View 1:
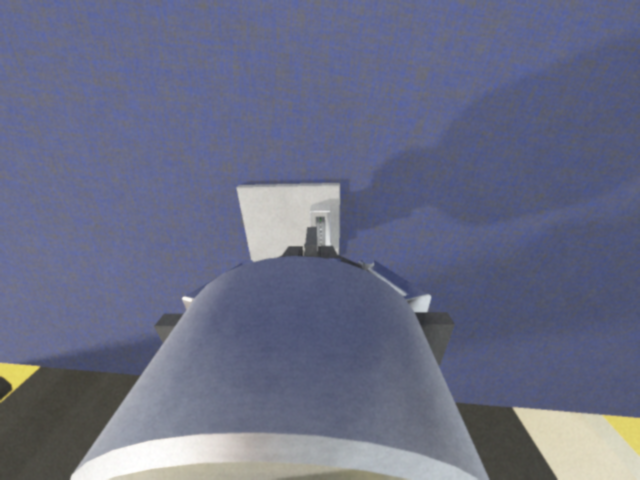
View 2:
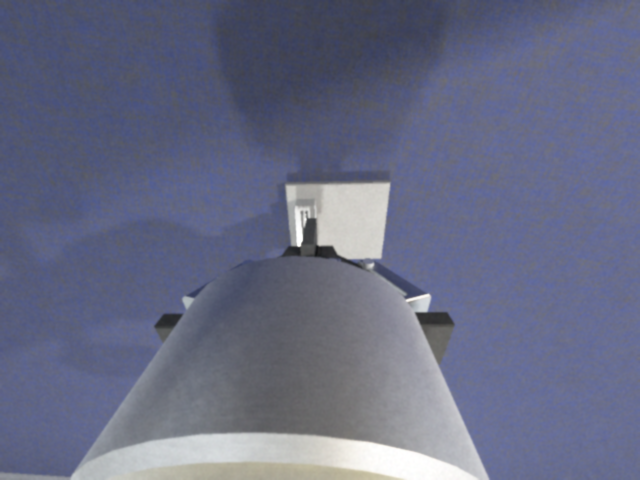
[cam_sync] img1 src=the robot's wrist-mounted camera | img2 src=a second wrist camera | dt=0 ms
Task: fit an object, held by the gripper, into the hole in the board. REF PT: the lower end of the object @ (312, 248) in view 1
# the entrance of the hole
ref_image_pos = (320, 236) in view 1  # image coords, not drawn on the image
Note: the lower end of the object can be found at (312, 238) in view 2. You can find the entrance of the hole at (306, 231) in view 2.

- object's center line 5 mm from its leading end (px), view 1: (312, 252)
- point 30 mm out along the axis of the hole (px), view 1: (320, 264)
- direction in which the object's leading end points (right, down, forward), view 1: [-0.01, -0.41, 0.91]
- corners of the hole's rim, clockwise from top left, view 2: (299, 210), (309, 210), (311, 250), (302, 250)
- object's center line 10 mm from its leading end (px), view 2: (311, 249)
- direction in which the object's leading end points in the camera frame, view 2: [0.04, -0.56, 0.83]
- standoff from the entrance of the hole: 12 mm
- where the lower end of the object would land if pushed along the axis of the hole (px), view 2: (313, 229)
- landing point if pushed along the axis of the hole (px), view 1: (313, 238)
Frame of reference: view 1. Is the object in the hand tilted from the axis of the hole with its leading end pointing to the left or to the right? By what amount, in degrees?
1 degree left
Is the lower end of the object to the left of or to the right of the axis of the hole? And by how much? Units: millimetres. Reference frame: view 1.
4 mm left
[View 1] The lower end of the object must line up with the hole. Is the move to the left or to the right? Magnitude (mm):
4 mm right
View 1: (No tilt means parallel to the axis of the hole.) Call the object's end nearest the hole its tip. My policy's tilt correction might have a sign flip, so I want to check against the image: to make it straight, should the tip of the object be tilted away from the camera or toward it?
The tip should be tilted toward the camera.
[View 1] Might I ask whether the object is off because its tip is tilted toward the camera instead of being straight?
No
